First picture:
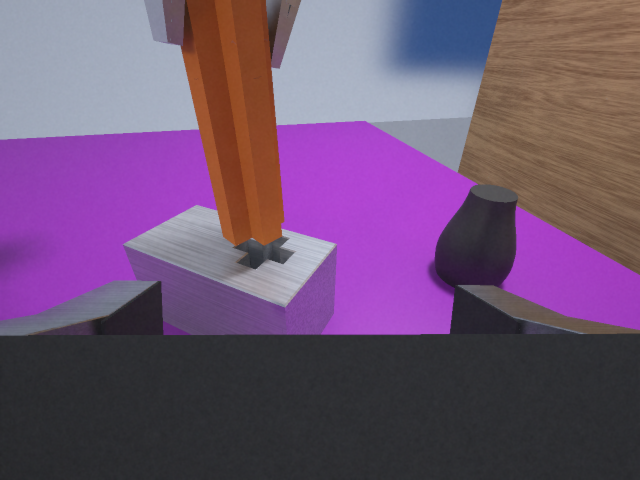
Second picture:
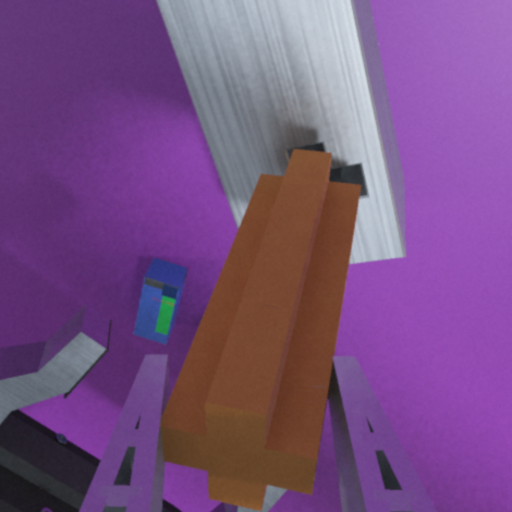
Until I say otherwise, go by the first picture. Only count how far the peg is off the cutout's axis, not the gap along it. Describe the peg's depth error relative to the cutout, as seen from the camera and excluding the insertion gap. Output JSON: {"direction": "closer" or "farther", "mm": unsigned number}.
{"direction": "farther", "mm": 3}
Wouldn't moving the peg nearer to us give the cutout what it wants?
Yes
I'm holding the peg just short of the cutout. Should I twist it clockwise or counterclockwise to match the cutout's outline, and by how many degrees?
Counterclockwise, 18 degrees.
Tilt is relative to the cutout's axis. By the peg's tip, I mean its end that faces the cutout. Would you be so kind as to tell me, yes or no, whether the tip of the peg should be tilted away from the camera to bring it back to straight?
No
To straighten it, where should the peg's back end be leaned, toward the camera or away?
It should be leaned away from the camera.
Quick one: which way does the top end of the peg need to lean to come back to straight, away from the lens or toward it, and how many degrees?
Away from the lens, 2°
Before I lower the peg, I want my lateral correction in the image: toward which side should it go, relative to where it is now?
The right.
